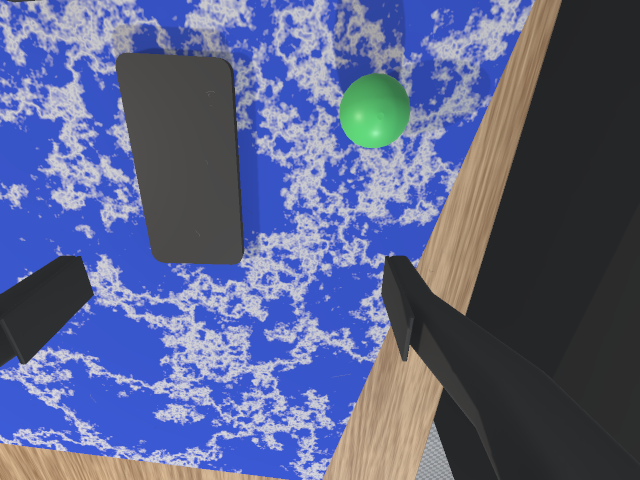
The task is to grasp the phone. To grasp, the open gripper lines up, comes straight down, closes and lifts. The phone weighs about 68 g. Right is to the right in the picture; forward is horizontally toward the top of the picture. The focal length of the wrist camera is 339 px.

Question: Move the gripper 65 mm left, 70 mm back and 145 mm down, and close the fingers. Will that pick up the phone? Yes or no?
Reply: Yes

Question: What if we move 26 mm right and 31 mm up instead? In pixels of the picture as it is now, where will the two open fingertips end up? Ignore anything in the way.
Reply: (124, 346) and (518, 344)

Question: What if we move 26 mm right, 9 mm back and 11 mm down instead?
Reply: (188, 279) and (446, 279)

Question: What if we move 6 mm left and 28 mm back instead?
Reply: (94, 345) and (358, 343)

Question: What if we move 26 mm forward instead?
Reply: (59, 195) and (390, 196)
